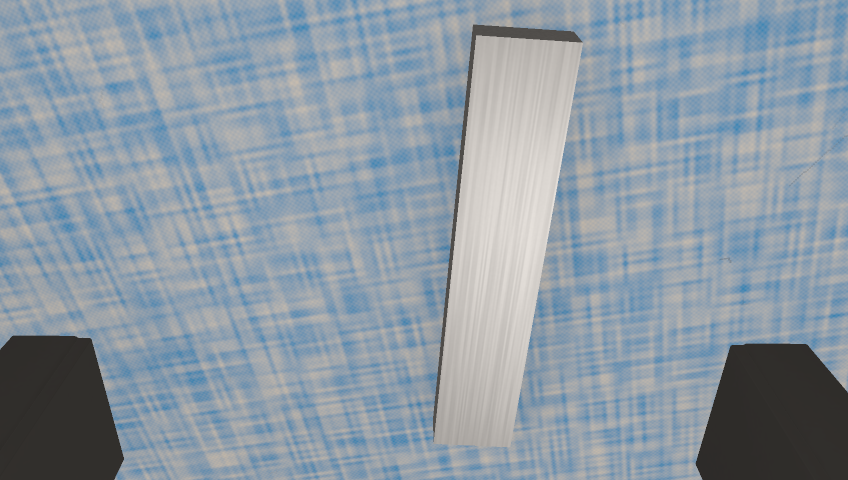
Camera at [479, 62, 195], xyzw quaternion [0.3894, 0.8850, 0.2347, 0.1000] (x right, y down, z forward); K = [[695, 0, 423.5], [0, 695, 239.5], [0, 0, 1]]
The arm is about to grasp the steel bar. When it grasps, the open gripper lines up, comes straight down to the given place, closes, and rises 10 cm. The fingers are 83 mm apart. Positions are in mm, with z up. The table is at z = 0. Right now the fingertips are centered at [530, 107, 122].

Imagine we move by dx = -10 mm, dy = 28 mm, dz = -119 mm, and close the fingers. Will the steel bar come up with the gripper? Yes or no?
Yes

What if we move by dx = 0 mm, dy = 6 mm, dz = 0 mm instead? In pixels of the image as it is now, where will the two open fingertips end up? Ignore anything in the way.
[150, 423] and [737, 429]

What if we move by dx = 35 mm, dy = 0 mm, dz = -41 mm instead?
[99, 357] and [500, 362]

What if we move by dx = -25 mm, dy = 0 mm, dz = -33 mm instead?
[264, 178] and [763, 185]
